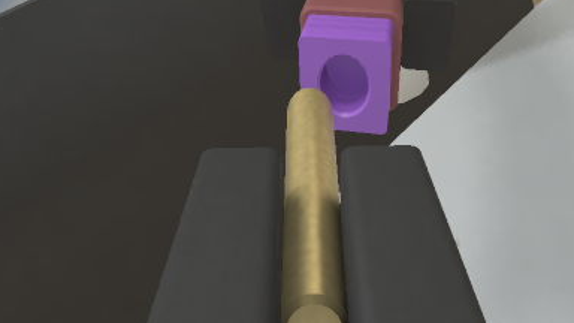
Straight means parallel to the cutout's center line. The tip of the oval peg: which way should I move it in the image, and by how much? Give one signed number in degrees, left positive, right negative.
-12°

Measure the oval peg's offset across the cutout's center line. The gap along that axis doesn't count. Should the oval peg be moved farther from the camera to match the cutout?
Yes

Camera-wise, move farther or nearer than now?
Farther

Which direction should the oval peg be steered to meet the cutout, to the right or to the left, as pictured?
It should be steered to the right.
